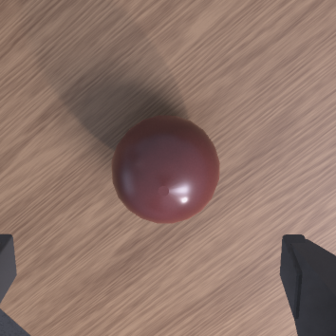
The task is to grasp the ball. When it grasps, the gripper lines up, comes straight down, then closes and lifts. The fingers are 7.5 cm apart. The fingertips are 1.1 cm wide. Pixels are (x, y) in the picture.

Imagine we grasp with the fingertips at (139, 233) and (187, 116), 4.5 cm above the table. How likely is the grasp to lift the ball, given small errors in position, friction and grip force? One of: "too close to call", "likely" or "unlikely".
too close to call
